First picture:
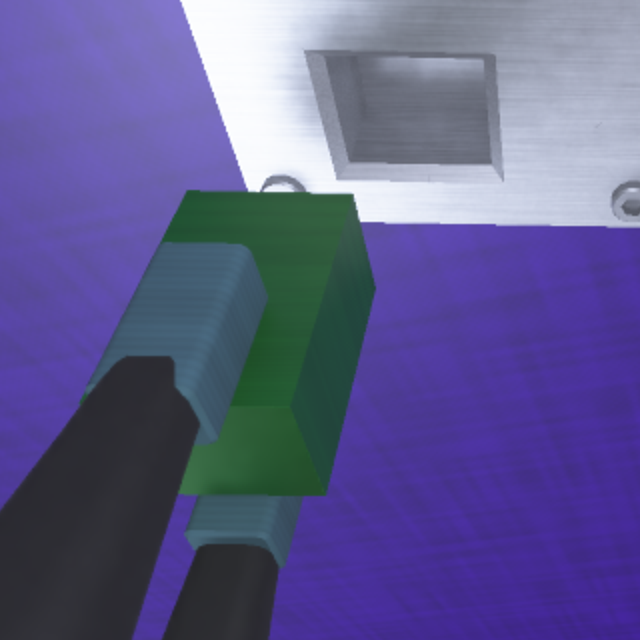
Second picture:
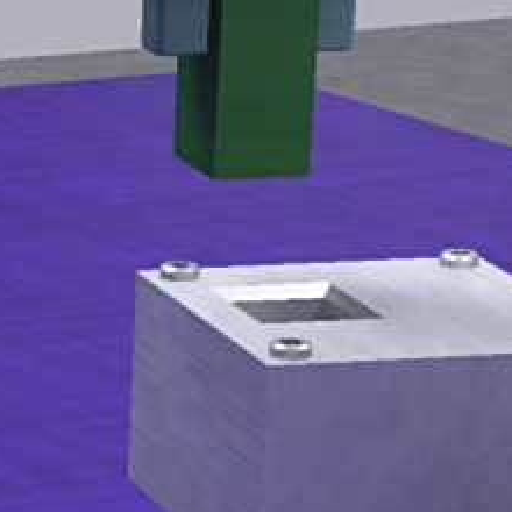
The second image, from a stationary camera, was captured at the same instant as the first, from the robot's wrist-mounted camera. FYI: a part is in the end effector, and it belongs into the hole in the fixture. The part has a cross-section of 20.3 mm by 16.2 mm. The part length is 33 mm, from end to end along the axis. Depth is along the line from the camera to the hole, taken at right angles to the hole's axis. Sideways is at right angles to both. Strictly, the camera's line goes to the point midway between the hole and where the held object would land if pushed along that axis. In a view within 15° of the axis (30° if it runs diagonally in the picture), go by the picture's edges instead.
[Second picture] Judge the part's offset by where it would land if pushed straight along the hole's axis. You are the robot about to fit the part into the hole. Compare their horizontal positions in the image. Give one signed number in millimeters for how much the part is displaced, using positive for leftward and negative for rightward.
+10.2 mm
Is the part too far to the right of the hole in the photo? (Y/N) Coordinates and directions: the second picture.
N
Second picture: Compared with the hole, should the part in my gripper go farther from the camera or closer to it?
It should go closer to the camera.
